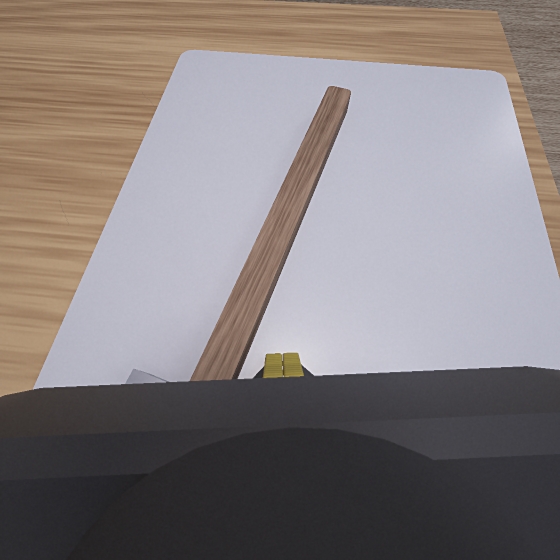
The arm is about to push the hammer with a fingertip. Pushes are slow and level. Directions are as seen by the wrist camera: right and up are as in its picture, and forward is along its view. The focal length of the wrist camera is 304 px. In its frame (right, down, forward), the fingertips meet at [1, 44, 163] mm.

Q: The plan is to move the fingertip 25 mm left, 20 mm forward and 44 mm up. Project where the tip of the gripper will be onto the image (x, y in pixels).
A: [239, 279]

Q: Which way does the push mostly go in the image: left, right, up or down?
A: up

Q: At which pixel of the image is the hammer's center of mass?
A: [211, 374]

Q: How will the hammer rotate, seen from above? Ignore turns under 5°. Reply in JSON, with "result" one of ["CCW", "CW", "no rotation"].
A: {"result": "CCW"}
